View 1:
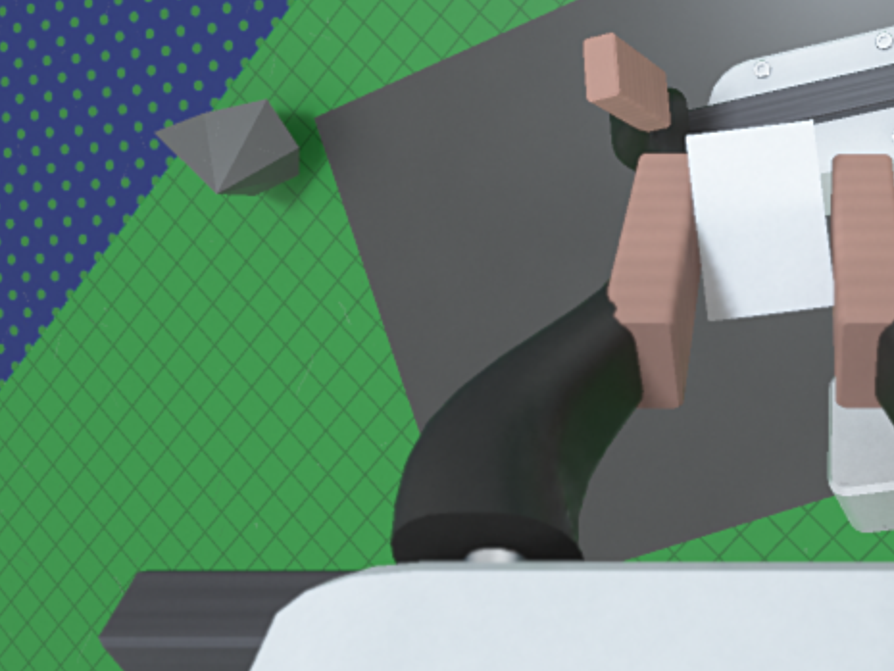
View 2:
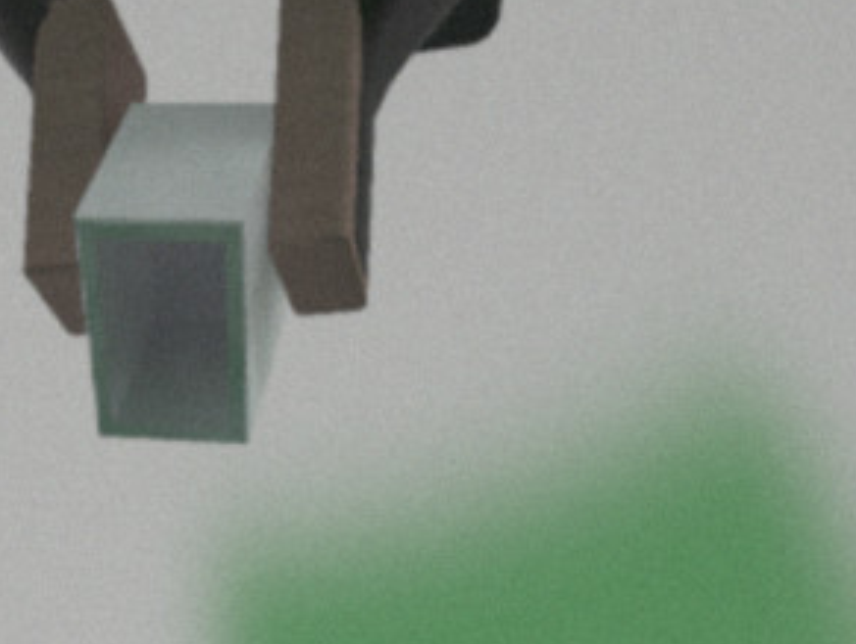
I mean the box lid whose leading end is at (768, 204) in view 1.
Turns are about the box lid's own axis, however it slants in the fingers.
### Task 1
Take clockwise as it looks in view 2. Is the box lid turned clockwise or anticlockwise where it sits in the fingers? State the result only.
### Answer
clockwise
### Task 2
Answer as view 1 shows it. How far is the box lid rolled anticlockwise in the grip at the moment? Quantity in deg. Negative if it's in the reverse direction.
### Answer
7
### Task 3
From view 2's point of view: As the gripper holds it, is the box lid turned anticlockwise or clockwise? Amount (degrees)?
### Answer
7° clockwise
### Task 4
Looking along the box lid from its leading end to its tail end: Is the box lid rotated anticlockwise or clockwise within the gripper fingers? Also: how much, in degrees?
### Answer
7° clockwise
